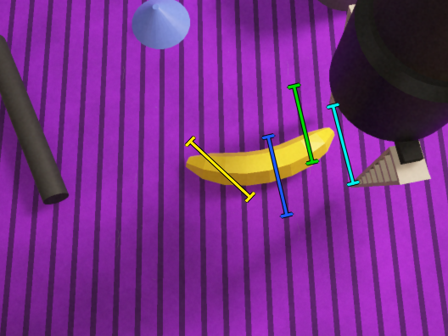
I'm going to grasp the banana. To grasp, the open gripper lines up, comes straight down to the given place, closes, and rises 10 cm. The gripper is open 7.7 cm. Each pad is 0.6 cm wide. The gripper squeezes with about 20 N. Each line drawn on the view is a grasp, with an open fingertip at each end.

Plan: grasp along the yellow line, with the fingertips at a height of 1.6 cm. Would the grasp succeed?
No.
